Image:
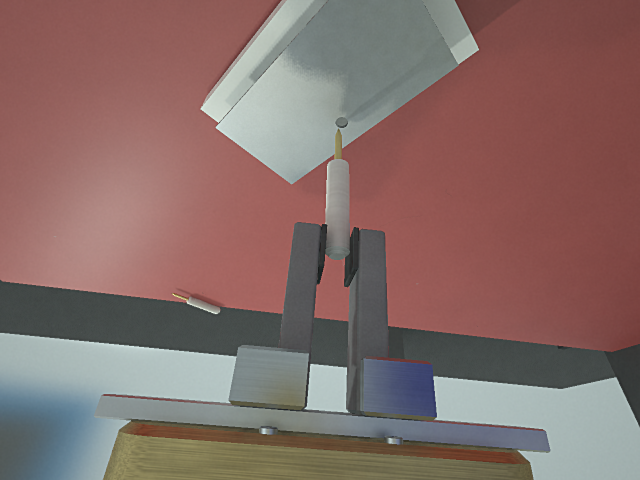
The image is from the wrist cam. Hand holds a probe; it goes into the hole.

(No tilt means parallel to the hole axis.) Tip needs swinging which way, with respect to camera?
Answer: Away from the camera.

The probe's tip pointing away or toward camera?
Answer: toward

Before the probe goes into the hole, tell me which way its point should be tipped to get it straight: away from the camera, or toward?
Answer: Away

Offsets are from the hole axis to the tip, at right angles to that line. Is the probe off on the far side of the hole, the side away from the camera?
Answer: Yes

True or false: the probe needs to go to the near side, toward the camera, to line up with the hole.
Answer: True

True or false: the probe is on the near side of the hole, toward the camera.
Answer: False

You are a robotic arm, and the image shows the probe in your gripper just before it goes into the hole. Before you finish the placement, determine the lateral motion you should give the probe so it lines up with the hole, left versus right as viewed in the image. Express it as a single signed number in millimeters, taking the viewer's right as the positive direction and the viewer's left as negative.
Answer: +1.5 mm

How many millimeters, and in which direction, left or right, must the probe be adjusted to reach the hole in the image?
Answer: 1.5 mm, right

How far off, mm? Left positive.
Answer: 1.5 mm
